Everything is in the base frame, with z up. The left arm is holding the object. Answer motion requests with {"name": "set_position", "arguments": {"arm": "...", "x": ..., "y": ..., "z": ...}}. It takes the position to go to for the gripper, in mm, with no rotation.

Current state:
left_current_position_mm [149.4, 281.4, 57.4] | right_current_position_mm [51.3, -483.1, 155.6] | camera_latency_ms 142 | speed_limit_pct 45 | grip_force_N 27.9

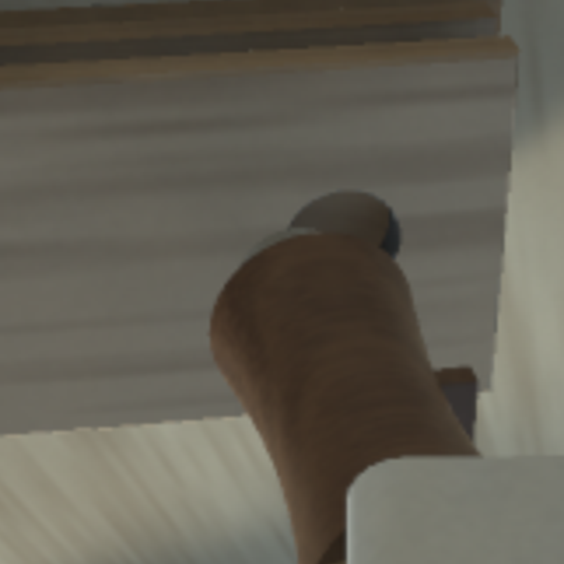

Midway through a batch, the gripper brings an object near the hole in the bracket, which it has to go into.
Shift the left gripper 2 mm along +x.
{"name": "set_position", "arguments": {"arm": "left", "x": 151.4, "y": 281.4, "z": 57.4}}
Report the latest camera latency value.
142 ms
